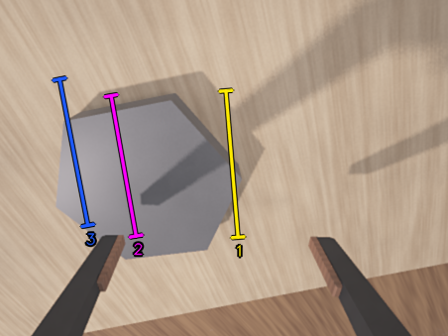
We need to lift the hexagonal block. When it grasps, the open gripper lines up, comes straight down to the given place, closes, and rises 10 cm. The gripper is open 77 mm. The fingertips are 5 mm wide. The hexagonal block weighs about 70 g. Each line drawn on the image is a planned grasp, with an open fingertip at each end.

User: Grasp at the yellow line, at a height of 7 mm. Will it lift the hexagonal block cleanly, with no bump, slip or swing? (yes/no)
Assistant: no
